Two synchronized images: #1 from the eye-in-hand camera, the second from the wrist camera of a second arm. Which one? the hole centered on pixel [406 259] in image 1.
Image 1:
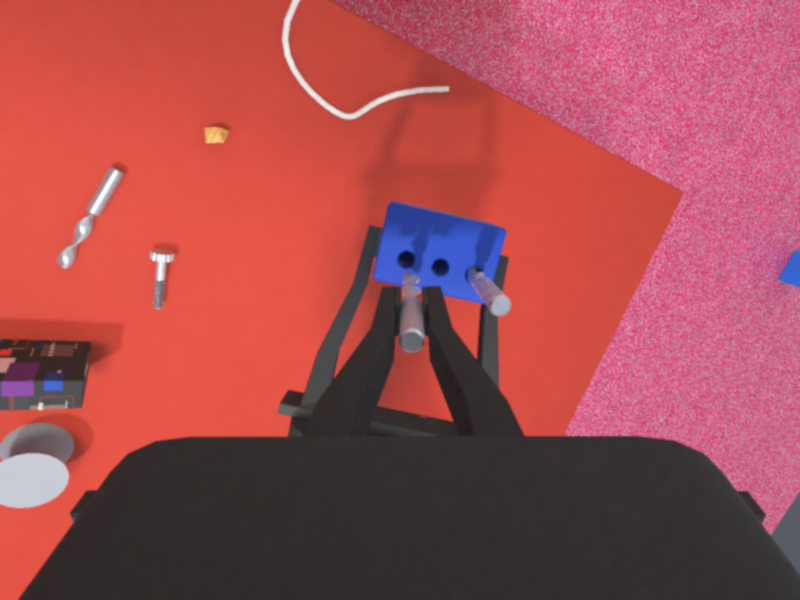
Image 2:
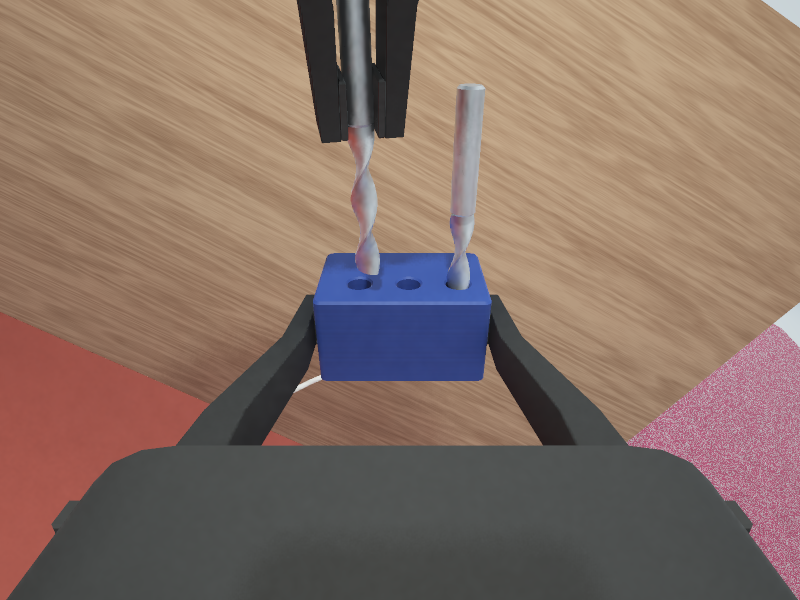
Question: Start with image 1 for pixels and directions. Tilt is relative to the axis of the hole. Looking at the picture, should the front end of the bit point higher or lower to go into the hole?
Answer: lower
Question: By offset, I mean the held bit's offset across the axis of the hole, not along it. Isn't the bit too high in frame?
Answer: No
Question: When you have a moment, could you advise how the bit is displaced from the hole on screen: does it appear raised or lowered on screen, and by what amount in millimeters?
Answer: Lowered, 6.8 mm
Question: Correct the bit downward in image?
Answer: No
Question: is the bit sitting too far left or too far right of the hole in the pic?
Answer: too far right
